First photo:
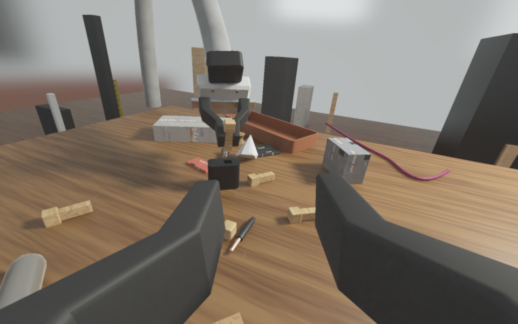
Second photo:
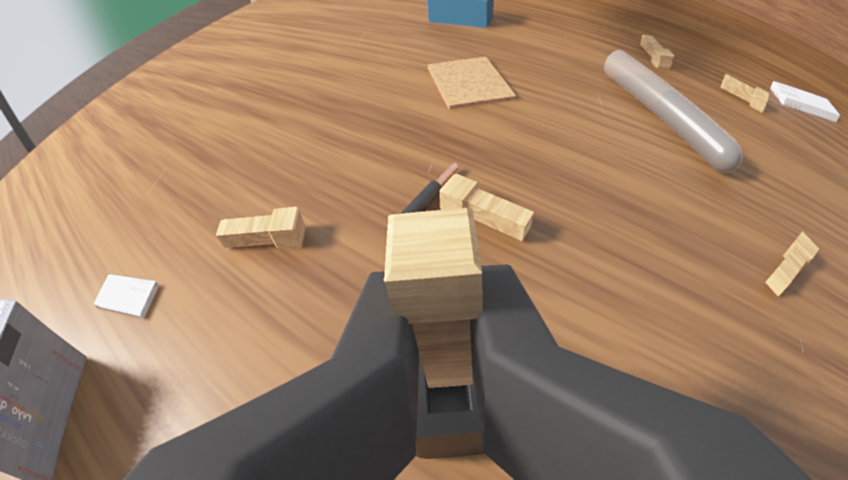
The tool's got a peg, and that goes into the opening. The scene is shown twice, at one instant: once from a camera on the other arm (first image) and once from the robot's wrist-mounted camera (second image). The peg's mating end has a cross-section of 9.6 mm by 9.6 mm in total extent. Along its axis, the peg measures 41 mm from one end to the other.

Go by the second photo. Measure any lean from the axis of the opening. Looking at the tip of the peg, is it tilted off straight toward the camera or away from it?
Toward
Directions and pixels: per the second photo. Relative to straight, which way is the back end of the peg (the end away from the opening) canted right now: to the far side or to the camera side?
Far side
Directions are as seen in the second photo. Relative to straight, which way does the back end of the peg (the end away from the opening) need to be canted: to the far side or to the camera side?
Camera side
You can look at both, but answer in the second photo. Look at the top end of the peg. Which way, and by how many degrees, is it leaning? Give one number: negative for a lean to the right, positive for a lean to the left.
+2.8°
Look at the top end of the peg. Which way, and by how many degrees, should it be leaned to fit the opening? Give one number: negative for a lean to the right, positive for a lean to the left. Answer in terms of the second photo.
-2.8°
